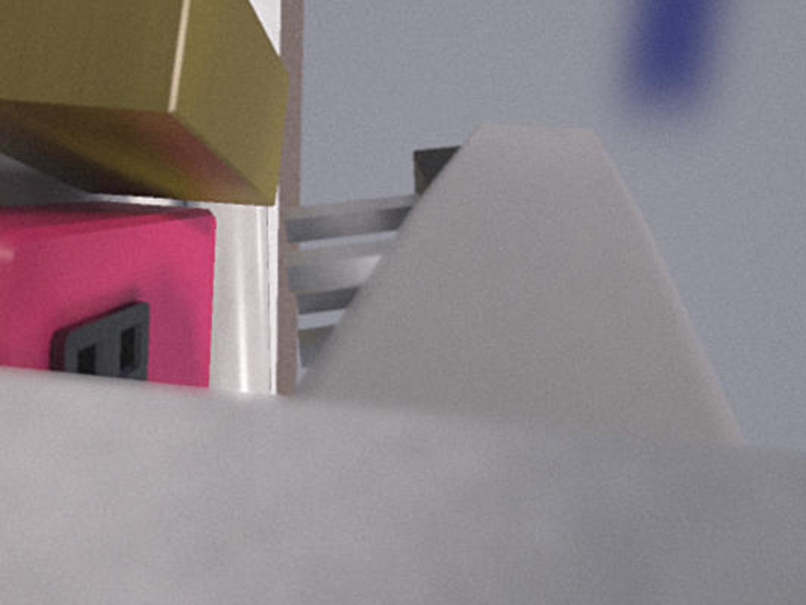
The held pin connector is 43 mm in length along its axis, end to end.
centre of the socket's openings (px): [109, 443]
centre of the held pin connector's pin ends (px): [298, 322]
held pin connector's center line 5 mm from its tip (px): [334, 317]
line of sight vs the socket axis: 67 deg
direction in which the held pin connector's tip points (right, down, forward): [-0.97, 0.12, -0.19]
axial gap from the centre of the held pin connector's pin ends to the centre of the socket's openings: 25.7 mm
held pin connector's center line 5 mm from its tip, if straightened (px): [334, 324]
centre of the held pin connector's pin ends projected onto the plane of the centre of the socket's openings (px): [110, 309]

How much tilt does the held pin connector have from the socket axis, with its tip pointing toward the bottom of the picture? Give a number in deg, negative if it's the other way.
13

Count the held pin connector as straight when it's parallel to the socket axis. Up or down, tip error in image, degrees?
Down 13°

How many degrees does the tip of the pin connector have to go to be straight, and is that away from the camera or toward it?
7°, away from the camera

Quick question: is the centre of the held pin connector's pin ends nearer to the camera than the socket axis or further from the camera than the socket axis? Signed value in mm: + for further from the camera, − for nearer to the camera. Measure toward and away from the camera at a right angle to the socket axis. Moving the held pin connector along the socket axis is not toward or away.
-6.5

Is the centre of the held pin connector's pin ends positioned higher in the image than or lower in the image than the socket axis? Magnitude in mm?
higher, 18.2 mm

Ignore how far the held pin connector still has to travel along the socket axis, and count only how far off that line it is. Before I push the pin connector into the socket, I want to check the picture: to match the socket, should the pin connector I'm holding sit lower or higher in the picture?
lower

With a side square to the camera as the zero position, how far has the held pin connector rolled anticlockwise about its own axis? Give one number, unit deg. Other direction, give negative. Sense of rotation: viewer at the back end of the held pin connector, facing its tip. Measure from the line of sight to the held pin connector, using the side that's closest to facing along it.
35

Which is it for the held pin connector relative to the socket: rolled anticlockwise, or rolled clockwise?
anticlockwise

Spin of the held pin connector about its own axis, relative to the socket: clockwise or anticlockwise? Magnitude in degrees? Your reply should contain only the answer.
anticlockwise, 25 deg
